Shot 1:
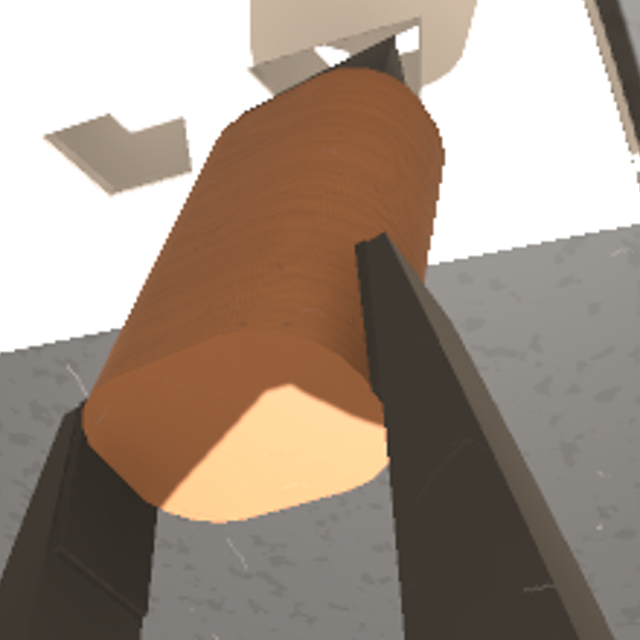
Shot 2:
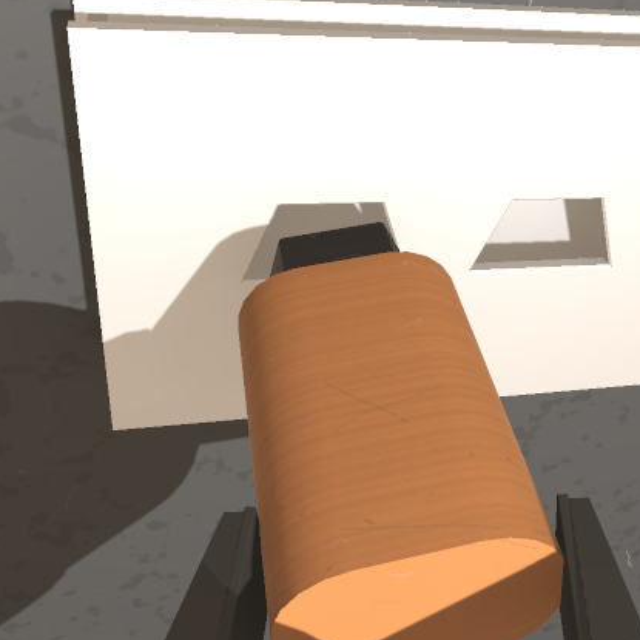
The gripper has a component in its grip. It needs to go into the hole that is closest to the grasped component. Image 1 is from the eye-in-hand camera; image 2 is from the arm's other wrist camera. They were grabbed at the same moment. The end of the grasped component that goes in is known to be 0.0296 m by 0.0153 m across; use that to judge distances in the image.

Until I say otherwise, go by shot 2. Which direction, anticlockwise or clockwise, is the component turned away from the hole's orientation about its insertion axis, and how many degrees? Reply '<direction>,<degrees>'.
anticlockwise,10.4
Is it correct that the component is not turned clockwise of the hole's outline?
Yes
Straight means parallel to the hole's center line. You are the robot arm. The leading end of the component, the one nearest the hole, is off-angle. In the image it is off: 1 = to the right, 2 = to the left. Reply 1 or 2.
1
